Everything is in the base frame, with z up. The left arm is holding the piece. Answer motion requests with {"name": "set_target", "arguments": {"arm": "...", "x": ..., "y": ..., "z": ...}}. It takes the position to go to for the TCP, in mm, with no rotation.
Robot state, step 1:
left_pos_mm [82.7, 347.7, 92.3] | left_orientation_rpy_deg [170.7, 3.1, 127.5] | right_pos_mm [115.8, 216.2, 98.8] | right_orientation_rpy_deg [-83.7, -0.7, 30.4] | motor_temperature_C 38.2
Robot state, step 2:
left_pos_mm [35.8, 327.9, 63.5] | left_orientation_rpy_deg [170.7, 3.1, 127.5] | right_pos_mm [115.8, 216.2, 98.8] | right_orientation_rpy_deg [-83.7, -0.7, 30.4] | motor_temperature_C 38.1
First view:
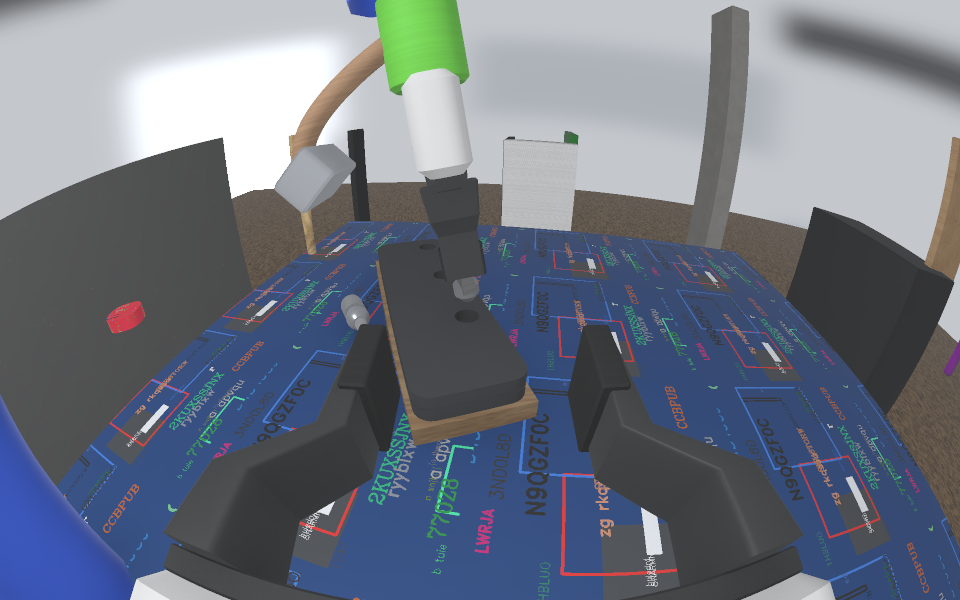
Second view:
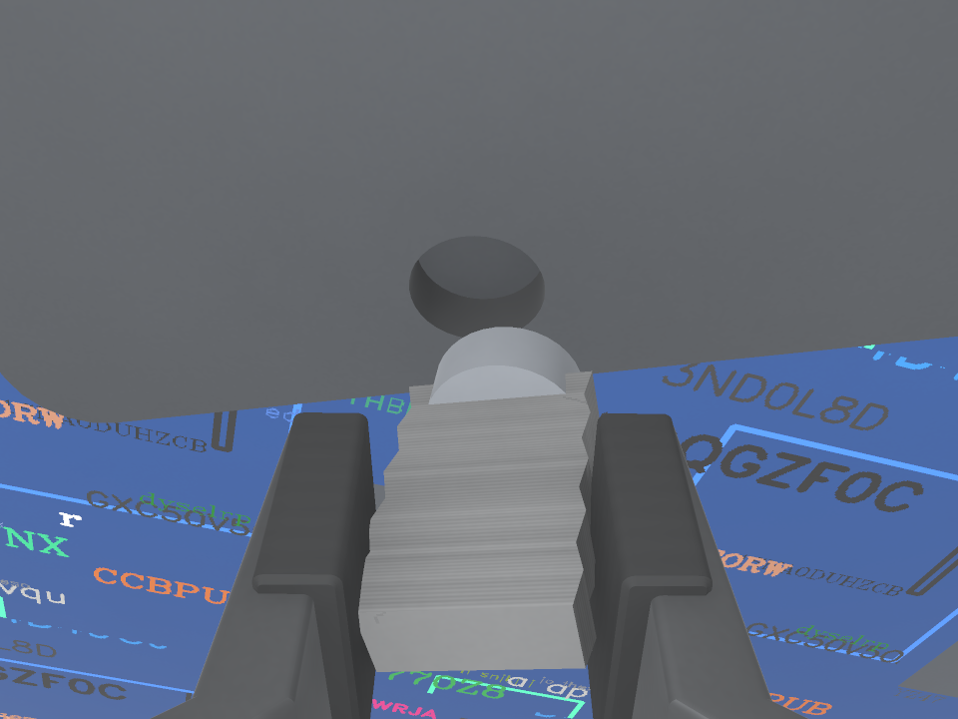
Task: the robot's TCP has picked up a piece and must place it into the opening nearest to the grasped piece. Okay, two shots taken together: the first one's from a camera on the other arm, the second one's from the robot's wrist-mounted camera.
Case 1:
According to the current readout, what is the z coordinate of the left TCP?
63.5 mm

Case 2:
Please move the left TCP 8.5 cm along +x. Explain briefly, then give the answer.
Now at [35.8, 327.9, 63.5]
Move by [85.0, 0.0, 0.0]
x: 35.8 + 85.0 = 120.8
y: 327.9 + 0.0 = 327.9
z: 63.5 + 0.0 = 63.5
=> {"name": "set_target", "arguments": {"arm": "left", "x": 120.8, "y": 327.9, "z": 63.5}}

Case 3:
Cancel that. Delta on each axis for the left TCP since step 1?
[-46.9, -19.8, -28.8]
